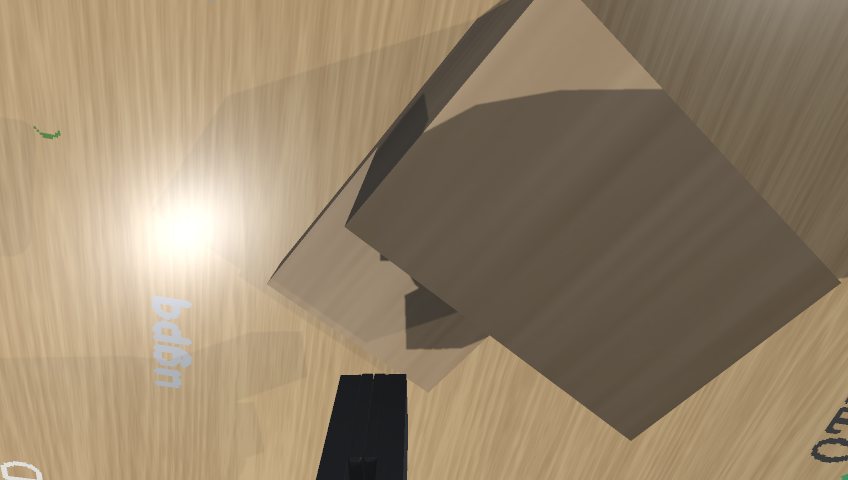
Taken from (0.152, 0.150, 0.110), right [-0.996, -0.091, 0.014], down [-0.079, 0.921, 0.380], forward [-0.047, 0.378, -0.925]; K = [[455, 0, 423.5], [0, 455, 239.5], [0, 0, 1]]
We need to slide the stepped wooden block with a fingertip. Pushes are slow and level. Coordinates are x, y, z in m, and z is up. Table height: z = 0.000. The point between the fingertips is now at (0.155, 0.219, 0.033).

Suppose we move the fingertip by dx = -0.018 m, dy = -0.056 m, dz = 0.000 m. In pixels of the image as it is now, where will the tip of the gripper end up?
(499, 151)

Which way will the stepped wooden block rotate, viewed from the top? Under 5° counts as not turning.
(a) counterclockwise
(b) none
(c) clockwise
c
